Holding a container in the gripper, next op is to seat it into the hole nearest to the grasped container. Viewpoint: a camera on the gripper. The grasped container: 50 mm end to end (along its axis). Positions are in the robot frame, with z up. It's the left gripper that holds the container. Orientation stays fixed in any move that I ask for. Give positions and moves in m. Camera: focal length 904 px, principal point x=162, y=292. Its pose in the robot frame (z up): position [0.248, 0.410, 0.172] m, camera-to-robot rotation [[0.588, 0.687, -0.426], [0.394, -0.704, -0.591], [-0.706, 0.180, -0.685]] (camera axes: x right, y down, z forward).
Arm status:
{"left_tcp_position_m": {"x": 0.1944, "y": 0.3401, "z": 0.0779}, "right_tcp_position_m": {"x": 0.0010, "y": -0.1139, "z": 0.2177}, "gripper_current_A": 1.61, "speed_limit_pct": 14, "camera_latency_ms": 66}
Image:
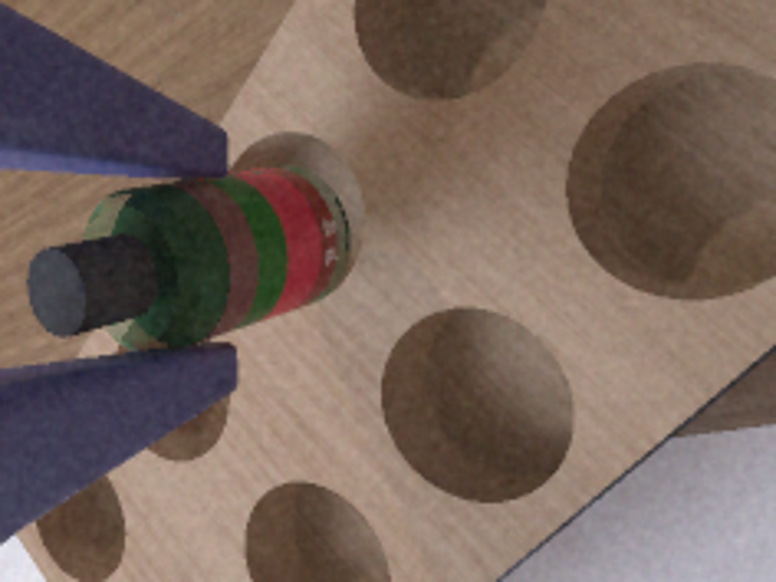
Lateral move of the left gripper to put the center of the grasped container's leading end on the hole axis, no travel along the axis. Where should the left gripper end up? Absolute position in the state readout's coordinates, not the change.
{"x": 0.1862, "y": 0.3356, "z": 0.0784}
